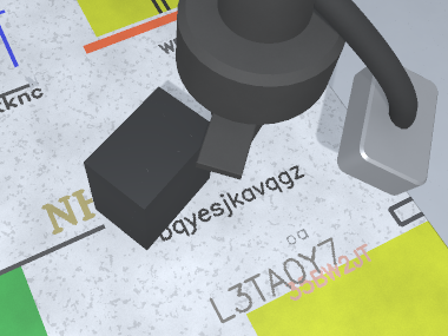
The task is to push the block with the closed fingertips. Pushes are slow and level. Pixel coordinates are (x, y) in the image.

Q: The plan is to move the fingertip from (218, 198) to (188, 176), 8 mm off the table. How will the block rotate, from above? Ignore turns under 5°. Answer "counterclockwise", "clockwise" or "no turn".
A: counterclockwise
